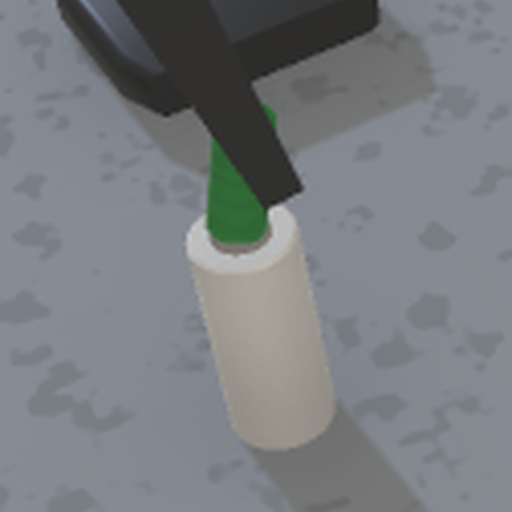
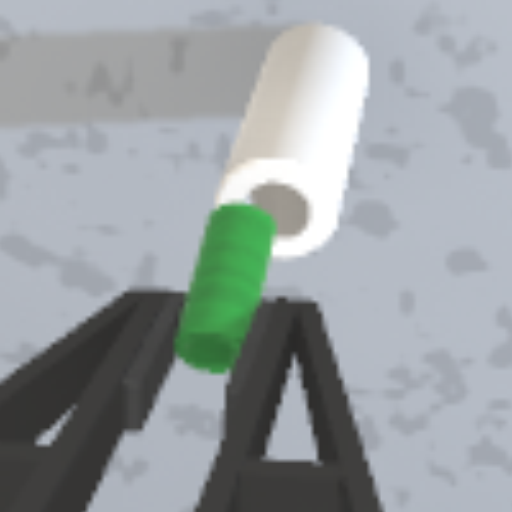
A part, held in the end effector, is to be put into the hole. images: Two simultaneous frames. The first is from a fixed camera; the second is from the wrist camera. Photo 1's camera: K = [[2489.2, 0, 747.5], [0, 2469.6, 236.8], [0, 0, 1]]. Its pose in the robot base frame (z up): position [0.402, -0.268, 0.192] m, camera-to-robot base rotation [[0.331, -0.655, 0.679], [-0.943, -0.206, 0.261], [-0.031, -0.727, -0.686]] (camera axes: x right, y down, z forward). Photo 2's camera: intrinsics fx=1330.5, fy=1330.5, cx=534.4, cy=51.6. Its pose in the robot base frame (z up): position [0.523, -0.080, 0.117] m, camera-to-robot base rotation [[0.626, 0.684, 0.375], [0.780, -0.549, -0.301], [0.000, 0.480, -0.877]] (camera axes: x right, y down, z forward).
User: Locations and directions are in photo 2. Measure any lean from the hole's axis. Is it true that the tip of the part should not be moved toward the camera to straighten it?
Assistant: Yes

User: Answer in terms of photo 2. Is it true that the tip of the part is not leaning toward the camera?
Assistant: No

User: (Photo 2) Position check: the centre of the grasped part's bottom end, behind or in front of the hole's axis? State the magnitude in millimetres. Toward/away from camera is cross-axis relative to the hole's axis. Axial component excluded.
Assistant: In front, 0.1 mm
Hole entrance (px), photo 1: (241, 233)
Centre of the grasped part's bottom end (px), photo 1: (236, 225)
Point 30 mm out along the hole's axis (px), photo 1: (189, 15)
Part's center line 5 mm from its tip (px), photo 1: (239, 188)
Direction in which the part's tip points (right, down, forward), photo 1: [-0.18, 0.78, 0.60]
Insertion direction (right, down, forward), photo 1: [0.03, 0.73, 0.69]
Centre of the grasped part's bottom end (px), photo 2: (242, 225)
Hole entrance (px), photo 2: (276, 211)
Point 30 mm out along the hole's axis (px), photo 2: (210, 435)
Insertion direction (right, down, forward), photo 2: [0.00, -0.48, 0.88]
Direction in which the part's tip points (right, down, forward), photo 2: [0.03, -0.67, 0.74]
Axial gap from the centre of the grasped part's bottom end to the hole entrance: 3.7 mm
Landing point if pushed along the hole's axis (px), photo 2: (249, 202)
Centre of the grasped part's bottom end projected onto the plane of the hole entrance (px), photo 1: (242, 250)
